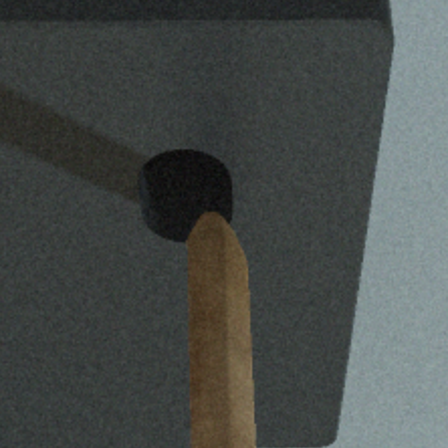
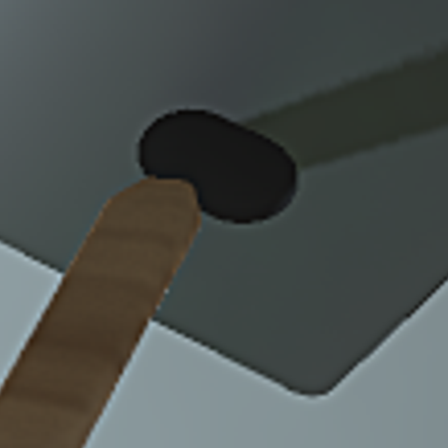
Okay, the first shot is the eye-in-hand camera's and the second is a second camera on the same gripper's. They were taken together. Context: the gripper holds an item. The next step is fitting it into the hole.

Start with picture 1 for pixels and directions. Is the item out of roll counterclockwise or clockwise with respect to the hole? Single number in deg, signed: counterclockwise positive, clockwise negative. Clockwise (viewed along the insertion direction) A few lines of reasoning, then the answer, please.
Across its leading end, its midline runs from [206, 231] to [227, 223]
Matched to the hole, that would run from [204, 227] to [229, 227]
So it's rolled about 28° counterclockwise
Final answer: 28

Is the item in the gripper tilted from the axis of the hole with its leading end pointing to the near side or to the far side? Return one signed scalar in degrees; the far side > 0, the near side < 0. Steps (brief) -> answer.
If it were straight, the item would be seen about 49° from end-on
It's seen about 49° from end-on
Its back end leans 49 - 49 = 0°
Final answer: 0

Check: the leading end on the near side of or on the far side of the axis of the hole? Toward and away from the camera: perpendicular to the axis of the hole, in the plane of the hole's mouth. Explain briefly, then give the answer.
Picture 1: leading end at [217, 227], hole at [186, 198]
Picture 2: leading end at [165, 190], hole at [215, 168]
Let g be the gap along the axis, d the offset away from picture 1's camera, and s the offset to the right in picture 1
s ≈ 3.7 mm
In picture 1 it looks 3.3 mm out along the axis: 0.74 g + 0.67 d - 0.01 s = 3.3
In picture 2 it looks -3.4 mm across the axis (right is positive): -0.99 d - 0.14 s = -3.4
Solving: g = 1.9 mm, d = 2.9 mm
Final answer: Far side
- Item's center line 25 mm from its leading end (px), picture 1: [222, 399]
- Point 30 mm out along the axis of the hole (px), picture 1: [188, 409]
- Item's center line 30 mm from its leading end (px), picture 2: [54, 392]
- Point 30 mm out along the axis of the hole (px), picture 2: [108, 371]
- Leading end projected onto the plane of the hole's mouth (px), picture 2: [171, 179]
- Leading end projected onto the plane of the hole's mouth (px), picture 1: [216, 215]
